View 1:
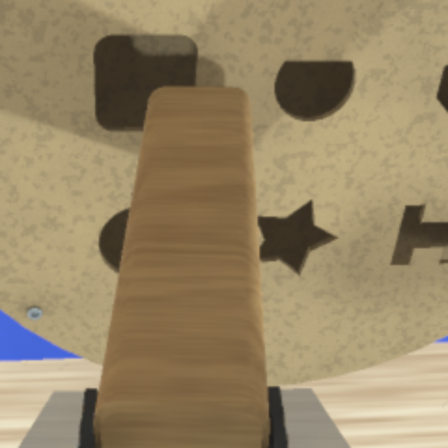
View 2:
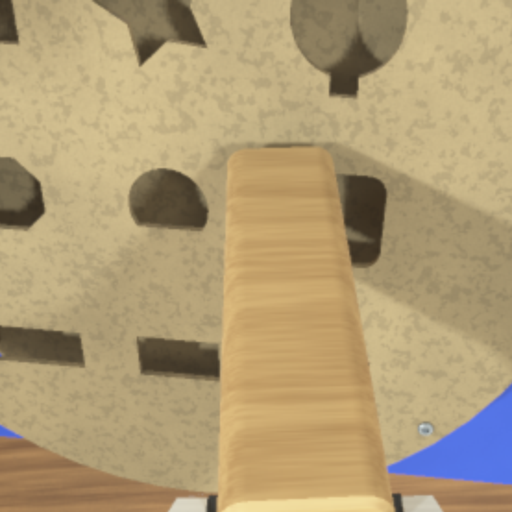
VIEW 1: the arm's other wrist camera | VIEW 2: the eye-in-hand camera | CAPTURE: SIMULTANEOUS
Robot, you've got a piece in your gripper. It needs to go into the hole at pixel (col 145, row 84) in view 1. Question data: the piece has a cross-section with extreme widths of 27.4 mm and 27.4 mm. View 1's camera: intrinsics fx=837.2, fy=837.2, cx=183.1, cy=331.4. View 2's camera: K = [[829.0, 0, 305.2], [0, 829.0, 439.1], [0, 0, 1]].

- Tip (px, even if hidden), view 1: (199, 133)
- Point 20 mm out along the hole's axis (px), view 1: (151, 119)
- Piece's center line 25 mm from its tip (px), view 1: (197, 177)
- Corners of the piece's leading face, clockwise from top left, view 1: (152, 89), (246, 89), (243, 174), (155, 173)
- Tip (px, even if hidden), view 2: (281, 195)
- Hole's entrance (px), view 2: (334, 221)
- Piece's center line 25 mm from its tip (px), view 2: (284, 244)
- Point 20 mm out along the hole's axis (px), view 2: (329, 255)
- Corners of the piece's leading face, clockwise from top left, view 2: (230, 151), (328, 148), (327, 235), (237, 238)
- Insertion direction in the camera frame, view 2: [0.09, -0.65, 0.75]
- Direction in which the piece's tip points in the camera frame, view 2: [-0.06, -0.69, 0.72]
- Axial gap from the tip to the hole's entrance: 8.4 mm
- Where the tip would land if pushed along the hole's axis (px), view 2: (284, 182)
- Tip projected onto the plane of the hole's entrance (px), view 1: (195, 118)
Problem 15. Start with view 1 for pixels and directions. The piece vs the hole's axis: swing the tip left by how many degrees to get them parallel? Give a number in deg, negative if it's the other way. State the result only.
8
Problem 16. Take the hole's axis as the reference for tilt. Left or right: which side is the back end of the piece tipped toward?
Left
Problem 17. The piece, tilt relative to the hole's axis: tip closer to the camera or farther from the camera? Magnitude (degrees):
4° farther
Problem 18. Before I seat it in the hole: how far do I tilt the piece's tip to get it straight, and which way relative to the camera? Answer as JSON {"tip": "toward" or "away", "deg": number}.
{"tip": "toward", "deg": 4}
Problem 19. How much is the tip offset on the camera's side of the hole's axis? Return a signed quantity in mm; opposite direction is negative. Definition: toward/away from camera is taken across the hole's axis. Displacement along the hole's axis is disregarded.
-13.2
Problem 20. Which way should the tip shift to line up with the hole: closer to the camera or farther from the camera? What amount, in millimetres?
13.2 mm closer
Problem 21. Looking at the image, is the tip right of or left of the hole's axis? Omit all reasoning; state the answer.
Right
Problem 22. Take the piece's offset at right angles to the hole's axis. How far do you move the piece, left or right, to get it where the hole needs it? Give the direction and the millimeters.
11.5 mm left
